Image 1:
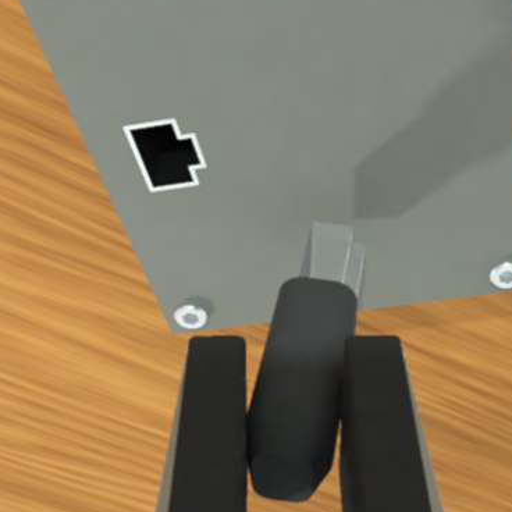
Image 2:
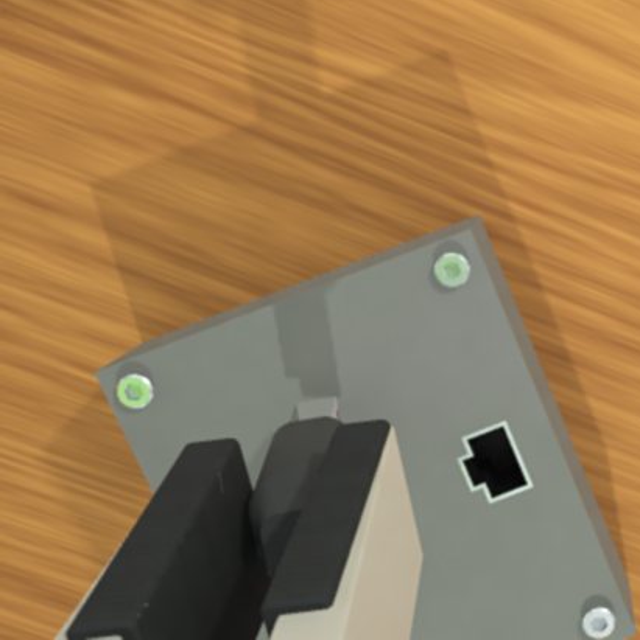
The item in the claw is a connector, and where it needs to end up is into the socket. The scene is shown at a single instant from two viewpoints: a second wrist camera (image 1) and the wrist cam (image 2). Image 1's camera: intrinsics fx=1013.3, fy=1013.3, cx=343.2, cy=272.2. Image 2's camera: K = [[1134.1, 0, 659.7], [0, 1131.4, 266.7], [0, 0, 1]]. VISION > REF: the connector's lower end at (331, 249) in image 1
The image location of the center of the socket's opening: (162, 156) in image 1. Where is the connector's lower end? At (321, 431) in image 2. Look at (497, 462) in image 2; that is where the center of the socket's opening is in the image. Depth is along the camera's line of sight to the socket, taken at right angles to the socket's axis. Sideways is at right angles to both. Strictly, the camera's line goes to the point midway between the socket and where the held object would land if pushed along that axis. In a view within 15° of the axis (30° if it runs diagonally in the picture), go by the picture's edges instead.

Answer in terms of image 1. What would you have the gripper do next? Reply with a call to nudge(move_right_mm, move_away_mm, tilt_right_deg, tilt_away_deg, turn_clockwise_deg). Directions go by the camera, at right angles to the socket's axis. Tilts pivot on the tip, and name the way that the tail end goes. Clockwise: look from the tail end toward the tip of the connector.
nudge(-29.2, -9.4, 7, 2, -14)
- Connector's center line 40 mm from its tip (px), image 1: (291, 435)
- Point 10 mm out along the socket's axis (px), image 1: (153, 195)
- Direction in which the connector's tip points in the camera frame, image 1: [0.13, -0.66, 0.74]
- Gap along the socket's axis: 7.3 mm
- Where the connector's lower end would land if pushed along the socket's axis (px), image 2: (330, 418)
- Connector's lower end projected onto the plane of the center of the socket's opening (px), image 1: (331, 220)
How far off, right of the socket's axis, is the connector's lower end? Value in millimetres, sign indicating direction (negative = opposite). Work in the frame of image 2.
-30.5
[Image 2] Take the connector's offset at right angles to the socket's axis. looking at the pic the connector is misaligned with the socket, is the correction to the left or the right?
to the right
